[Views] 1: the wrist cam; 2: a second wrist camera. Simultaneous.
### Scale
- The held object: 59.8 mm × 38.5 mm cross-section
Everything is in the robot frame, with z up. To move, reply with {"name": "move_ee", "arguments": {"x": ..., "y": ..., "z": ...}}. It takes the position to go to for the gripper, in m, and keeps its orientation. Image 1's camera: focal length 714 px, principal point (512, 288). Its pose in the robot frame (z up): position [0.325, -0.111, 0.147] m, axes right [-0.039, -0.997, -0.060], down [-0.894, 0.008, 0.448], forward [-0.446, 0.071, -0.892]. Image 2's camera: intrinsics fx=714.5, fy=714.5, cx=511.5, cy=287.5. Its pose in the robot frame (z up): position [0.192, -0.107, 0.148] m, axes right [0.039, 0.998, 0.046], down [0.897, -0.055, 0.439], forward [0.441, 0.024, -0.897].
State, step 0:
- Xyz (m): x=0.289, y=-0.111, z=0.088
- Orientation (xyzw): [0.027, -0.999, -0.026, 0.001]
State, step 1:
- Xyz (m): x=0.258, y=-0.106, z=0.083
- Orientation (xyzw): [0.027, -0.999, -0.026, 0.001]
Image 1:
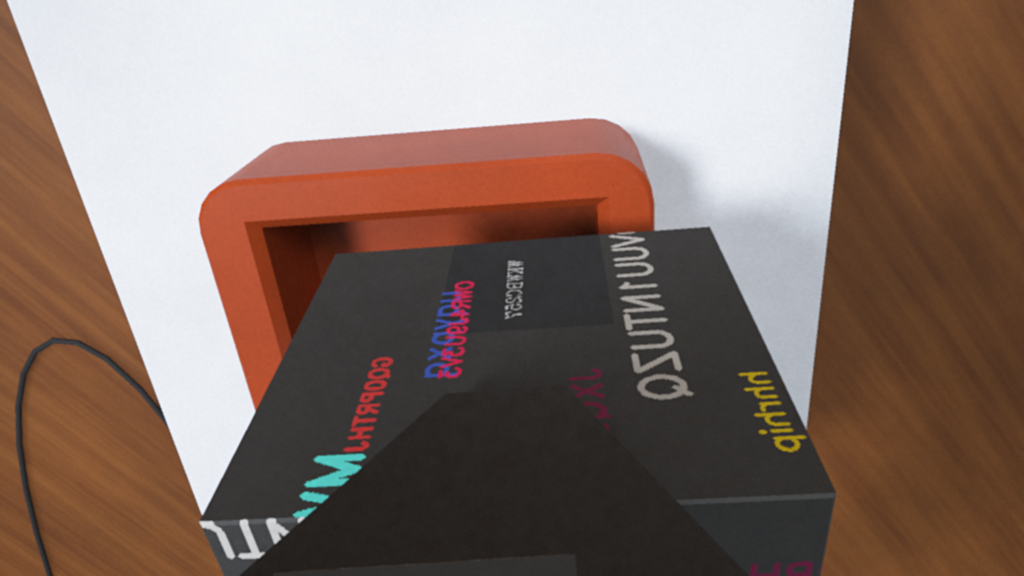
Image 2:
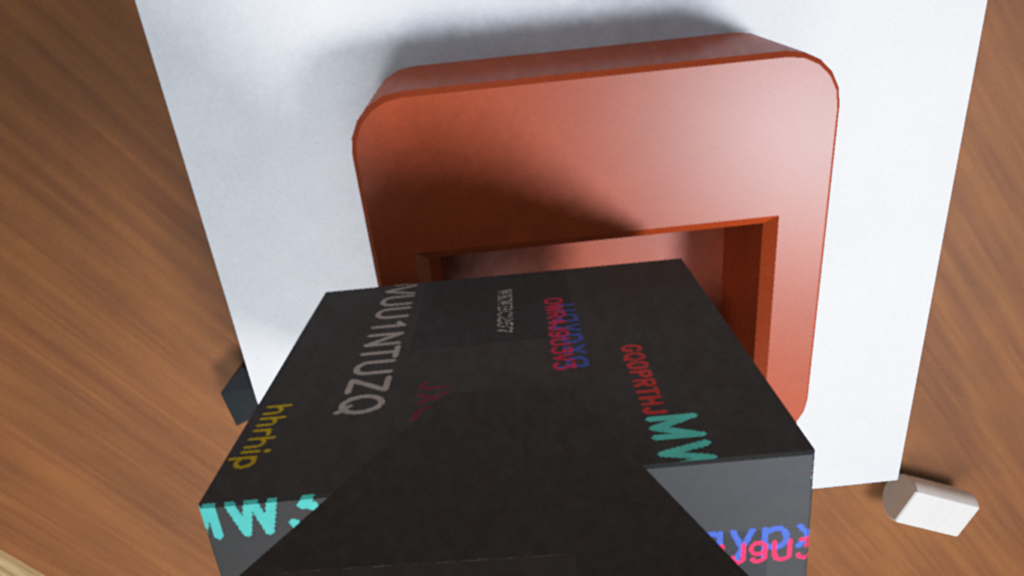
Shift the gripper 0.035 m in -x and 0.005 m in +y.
{"name": "move_ee", "arguments": {"x": 0.223, "y": -0.101, "z": 0.083}}
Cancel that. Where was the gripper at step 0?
x=0.289, y=-0.111, z=0.088
